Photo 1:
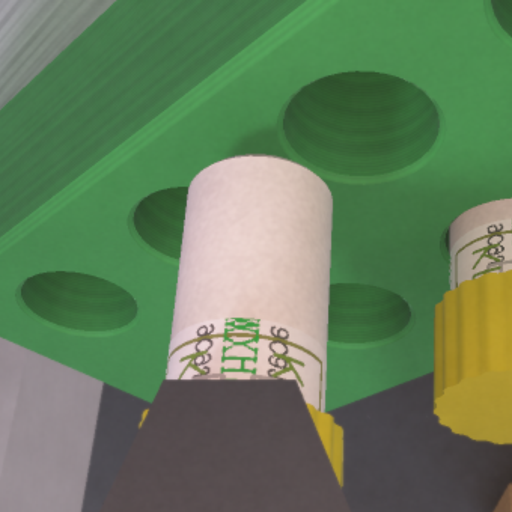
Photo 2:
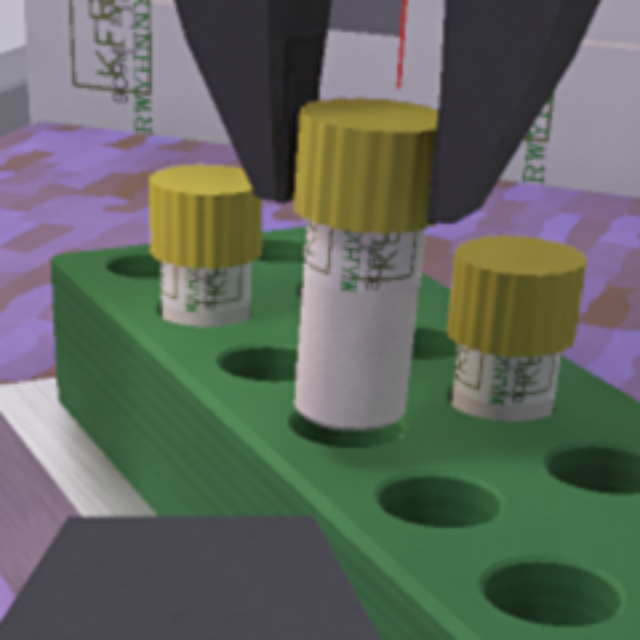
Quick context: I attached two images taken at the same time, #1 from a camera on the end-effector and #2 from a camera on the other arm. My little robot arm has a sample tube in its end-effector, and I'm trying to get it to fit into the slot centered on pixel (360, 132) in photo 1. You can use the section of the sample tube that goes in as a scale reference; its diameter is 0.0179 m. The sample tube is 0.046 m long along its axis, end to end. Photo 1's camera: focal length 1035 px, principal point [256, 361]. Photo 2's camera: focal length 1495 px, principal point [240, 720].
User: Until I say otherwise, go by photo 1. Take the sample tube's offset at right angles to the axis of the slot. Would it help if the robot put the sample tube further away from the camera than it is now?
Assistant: No
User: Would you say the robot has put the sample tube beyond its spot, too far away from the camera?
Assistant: Yes
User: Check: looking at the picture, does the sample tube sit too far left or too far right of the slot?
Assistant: Too far left
